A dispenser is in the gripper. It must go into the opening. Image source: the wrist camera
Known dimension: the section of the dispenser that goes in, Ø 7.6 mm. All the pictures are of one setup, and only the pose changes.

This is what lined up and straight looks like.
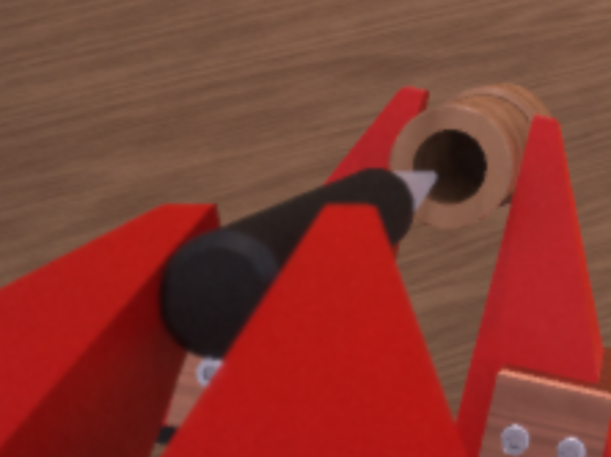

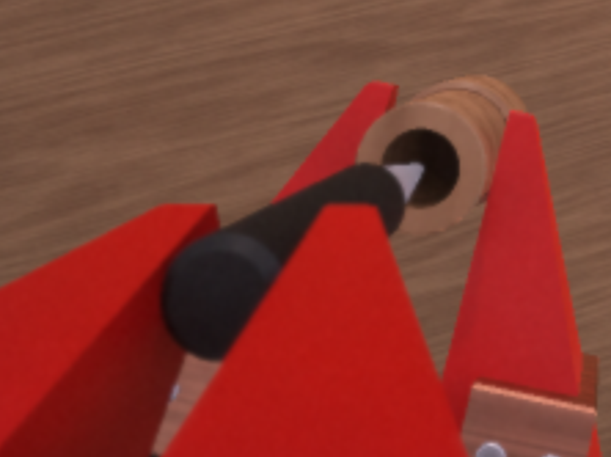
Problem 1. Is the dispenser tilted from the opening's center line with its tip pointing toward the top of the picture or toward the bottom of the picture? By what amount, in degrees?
0°
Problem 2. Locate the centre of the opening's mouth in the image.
(420, 168)
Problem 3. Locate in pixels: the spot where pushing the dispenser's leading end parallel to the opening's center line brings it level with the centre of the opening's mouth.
(421, 167)

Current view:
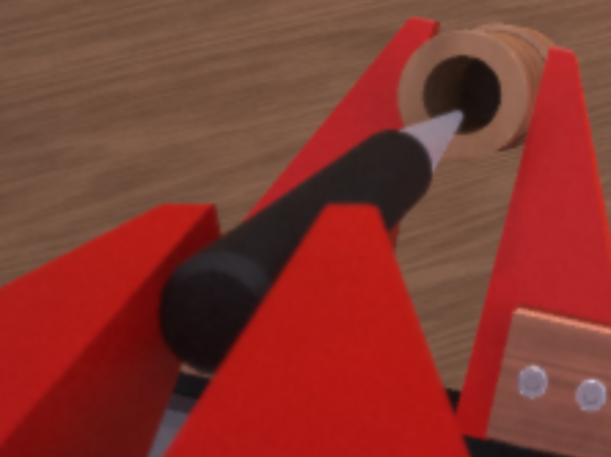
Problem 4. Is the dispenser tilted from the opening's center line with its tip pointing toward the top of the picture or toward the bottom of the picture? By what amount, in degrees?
Up, 7°
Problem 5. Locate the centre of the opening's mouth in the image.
(462, 94)
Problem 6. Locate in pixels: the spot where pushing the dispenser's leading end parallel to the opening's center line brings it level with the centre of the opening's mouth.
(461, 115)

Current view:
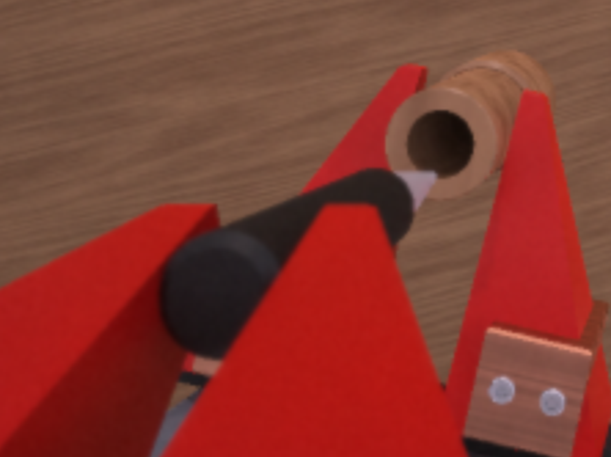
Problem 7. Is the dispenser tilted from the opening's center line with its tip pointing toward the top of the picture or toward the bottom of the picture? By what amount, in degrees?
Down, 4°
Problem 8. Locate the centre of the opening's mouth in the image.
(440, 144)
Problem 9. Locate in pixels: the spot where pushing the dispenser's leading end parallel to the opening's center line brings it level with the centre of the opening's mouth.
(474, 144)
